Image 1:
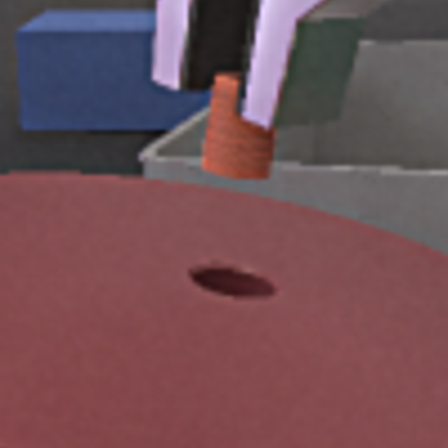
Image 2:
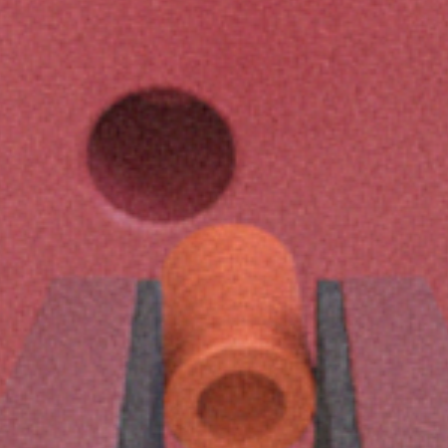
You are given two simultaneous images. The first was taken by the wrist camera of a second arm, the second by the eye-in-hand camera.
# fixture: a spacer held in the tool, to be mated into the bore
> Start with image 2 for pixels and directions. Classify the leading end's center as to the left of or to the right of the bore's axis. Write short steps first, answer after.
Leading end at [227, 281], bore at [160, 160]
Gap along the axis ≈ 16.5 mm
Pushed straight in, it lands at [229, 187]
Its miss has a component of 69.6 px to the right
Scale that way ≈ 10.7 px/mm
Offset = 69.6 / 10.7 = 6.5 mm
Answer: right
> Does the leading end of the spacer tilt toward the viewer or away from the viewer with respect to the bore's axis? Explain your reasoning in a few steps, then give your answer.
If it were straight, the spacer would be seen about 32° from end-on
It's seen about 36° from end-on
Its tail end leans 36 - 32 = 4° away from the viewer, so its leading end points toward the viewer
Answer: toward
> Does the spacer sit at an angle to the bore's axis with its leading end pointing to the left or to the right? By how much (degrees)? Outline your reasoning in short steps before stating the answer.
Leading end at [227, 281]
10 mm back along its center line: [236, 358]
If it were straight, that would be at [227, 351]
The difference has a component of 9.6 px to the right
At about 12.93 px/mm, that's 9.6 / 12.93 = 0.7 mm
Its tail end leans asin(0.7 / 10) = 4° that way, so its leading end points to the left
Answer: left, 4°
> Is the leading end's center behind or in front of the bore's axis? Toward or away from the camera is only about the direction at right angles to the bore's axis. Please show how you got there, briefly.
Image 2: leading end at [227, 281], bore at [160, 160]
Image 1: leading end at [235, 171], bore at [234, 280]
Let g be the gap along the axis, d the offset away from image 2's camera, and s the offset to the right in image 2
s ≈ 6.5 mm
In image 2 it looks 9.4 mm out along the axis: 0.46 g + 0.89 d - 0.04 s = 9.4
In image 1 it looks 17.7 mm out along the axis: 0.94 g + 0.24 d + 0.24 s = 17.7
Solving: g = 16.6 mm, d = 2.3 mm
Answer: behind
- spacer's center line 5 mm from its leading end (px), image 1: [240, 142]
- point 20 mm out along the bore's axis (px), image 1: [253, 165]
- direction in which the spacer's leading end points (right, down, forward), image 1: [-0.15, 0.97, 0.17]
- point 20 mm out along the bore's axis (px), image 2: [148, 274]
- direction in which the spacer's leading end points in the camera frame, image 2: [-0.07, -0.41, 0.91]
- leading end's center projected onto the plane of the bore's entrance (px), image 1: [220, 264]
